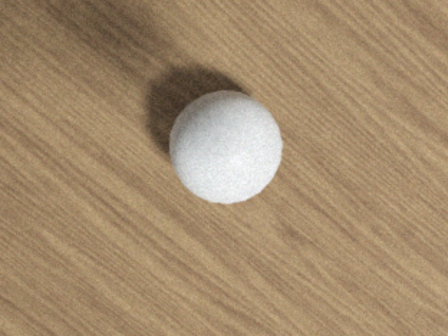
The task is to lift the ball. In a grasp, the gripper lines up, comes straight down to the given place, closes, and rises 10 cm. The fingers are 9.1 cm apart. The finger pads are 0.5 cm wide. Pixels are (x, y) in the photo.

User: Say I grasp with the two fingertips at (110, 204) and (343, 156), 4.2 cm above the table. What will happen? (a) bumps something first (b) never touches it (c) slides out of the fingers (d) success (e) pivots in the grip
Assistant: c
